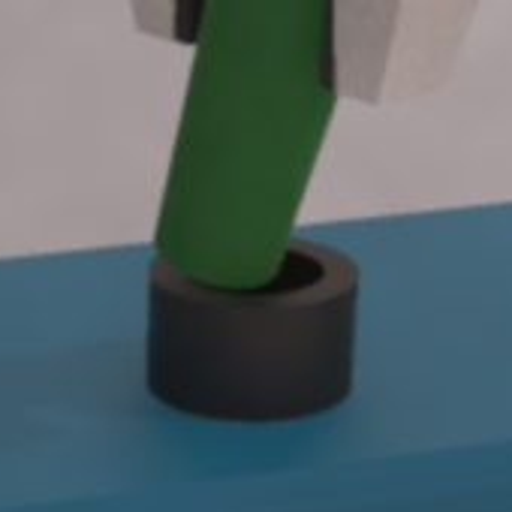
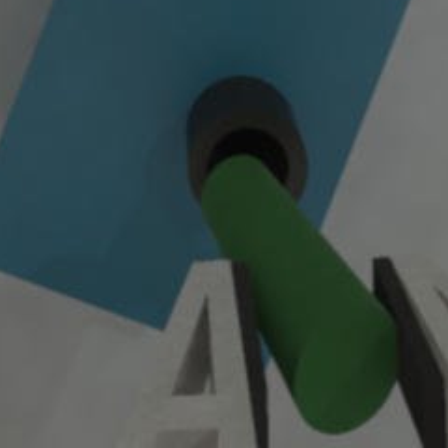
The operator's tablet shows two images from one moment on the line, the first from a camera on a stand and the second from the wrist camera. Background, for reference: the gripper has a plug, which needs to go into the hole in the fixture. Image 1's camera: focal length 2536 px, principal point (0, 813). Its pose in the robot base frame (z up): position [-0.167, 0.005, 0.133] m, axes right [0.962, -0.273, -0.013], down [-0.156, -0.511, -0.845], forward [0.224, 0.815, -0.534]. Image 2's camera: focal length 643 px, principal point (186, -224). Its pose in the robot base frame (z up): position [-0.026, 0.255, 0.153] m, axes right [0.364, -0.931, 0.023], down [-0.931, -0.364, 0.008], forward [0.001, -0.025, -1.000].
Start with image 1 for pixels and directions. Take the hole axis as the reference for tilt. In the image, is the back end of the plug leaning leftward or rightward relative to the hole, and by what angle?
Rightward, 12°
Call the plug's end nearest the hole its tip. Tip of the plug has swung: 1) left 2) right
1
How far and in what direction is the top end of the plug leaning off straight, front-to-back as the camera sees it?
13° toward the camera
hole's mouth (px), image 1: (253, 269)
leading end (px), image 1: (216, 250)
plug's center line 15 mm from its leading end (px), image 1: (256, 109)
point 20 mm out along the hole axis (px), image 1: (262, 56)
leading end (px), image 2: (236, 194)
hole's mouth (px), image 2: (248, 168)
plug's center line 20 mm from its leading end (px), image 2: (296, 287)
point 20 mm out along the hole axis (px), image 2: (266, 262)
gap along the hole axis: 2 mm
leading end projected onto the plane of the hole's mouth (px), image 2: (235, 186)
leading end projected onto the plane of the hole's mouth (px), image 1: (215, 270)
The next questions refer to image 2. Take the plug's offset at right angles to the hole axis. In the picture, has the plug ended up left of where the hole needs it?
Yes
